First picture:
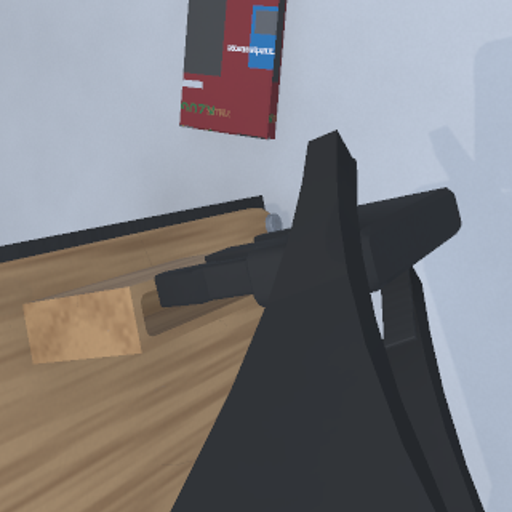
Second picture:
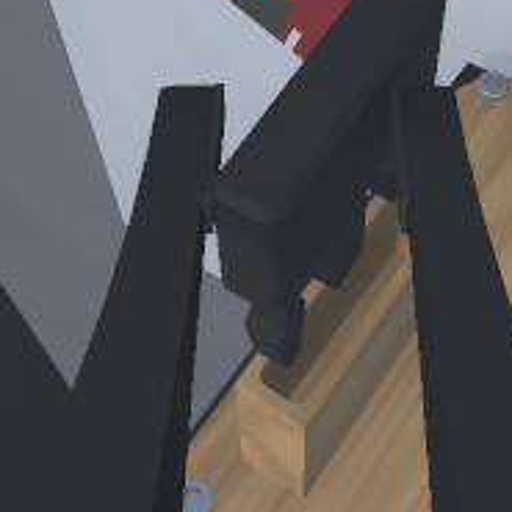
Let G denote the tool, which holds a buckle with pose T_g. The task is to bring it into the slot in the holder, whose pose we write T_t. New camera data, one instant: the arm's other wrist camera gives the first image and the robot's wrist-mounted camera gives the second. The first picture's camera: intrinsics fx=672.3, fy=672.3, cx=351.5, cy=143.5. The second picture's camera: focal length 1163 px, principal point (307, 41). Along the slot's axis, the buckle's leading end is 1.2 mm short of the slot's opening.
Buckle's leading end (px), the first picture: (218, 266)
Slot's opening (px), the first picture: (216, 289)
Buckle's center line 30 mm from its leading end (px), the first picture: (367, 240)
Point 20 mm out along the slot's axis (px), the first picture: (312, 275)
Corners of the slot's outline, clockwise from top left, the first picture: (139, 294), (268, 251), (275, 285), (147, 339)
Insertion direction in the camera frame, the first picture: [-0.87, 0.21, 0.44]
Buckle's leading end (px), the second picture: (332, 262)
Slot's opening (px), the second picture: (356, 283)
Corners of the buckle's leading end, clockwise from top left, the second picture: (371, 168), (405, 185), (288, 369), (251, 348)
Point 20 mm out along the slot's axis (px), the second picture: (364, 198)
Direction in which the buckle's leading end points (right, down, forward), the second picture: [0.00, 0.65, 0.76]
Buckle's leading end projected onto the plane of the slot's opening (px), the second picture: (332, 267)
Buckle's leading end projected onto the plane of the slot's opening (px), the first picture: (212, 267)
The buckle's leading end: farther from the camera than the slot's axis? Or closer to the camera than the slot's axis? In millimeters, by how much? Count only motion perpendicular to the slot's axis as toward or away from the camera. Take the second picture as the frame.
Farther, 2.0 mm
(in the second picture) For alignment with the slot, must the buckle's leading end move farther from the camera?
No
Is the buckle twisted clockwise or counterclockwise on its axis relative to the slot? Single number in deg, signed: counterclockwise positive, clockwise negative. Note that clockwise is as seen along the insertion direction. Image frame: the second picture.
3
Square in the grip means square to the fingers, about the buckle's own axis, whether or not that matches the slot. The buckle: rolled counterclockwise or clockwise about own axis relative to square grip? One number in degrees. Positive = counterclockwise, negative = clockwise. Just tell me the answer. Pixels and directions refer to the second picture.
-31
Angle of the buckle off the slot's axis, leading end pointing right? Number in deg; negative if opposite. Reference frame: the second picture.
1
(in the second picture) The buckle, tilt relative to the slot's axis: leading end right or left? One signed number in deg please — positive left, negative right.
-1
